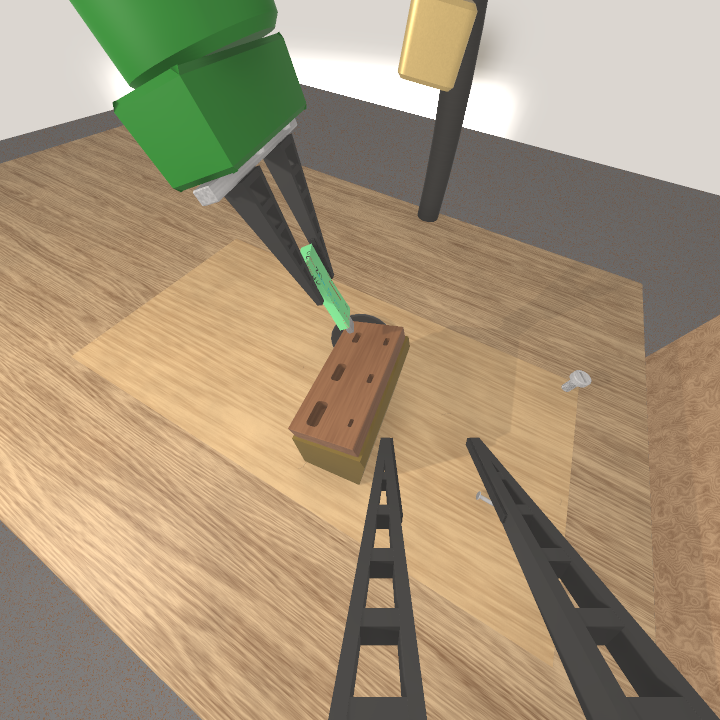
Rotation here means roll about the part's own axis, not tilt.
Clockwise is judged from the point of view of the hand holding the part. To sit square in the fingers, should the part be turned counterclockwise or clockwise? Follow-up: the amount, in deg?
10.4° clockwise
